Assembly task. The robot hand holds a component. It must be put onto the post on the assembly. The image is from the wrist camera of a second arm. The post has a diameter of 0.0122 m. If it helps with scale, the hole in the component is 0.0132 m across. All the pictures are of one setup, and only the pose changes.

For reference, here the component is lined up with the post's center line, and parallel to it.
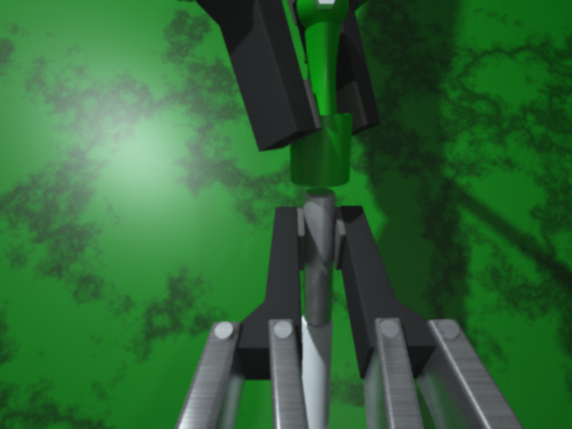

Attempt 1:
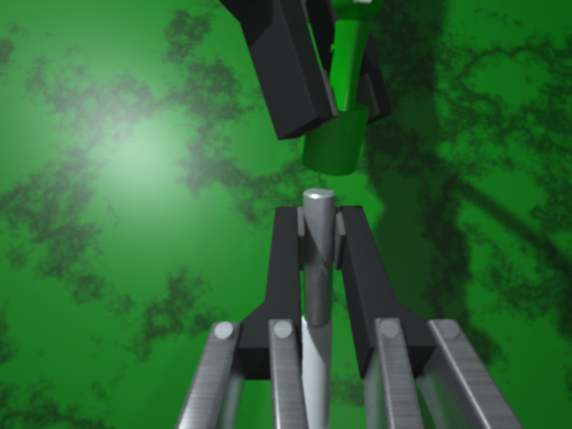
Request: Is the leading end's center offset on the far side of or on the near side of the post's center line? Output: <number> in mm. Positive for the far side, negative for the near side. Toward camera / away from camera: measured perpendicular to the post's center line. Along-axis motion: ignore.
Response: +10.2
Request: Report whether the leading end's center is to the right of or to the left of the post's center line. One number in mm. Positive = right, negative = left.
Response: +3.3
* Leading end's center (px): [328, 165]
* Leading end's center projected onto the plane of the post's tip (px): [328, 184]
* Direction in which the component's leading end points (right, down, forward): [-0.09, 0.87, 0.49]

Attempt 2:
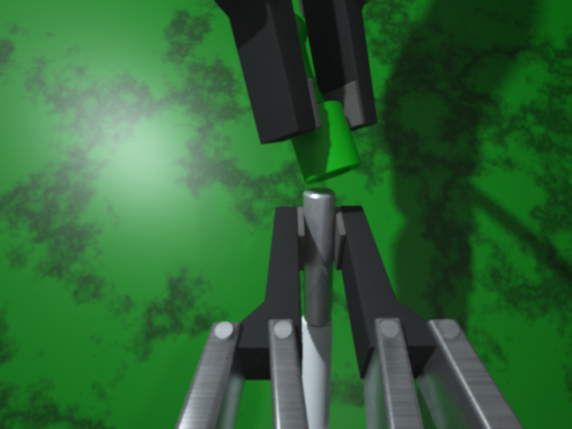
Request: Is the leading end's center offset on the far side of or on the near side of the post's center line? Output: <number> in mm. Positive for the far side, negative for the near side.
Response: +1.2
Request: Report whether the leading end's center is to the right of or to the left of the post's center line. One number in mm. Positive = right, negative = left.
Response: +5.0
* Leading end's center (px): [333, 174]
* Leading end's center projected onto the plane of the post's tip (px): [332, 190]
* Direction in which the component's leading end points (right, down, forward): [0.31, 0.95, -0.03]

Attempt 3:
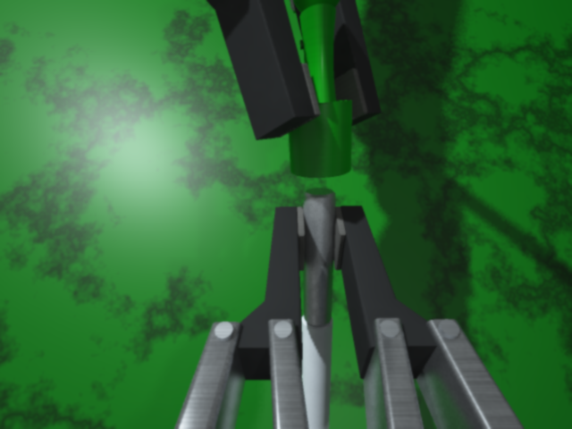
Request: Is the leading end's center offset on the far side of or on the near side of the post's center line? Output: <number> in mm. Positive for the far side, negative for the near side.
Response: -1.6
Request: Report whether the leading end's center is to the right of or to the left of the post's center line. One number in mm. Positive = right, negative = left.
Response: +0.2
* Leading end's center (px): [320, 170]
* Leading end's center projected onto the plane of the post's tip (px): [320, 192]
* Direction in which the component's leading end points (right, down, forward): [0.06, 0.93, 0.35]
